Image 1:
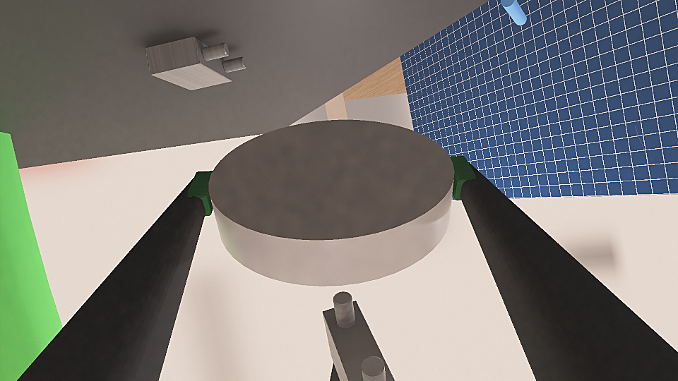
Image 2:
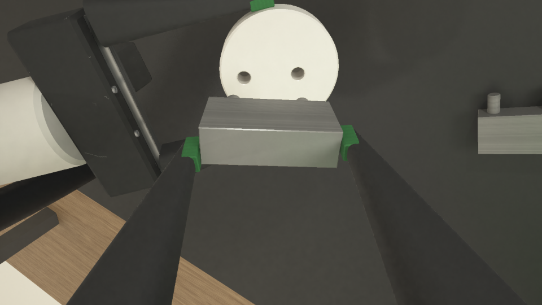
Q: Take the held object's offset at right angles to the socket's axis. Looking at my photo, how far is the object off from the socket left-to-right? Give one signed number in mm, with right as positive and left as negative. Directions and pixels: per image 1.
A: +6.4 mm
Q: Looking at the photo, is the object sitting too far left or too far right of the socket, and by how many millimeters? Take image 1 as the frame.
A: Too far right, 6.4 mm
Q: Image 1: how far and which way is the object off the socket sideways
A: 6.4 mm right
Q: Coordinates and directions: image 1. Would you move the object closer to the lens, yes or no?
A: No
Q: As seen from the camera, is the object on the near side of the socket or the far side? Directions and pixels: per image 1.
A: near
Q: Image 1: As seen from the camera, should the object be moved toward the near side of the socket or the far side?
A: far
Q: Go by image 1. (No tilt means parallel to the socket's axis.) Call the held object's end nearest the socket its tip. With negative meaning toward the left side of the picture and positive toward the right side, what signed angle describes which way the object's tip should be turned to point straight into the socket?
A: +4°
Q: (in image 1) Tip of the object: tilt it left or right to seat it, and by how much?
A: Right by 4°
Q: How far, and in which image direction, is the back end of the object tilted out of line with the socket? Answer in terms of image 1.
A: 4° to the right
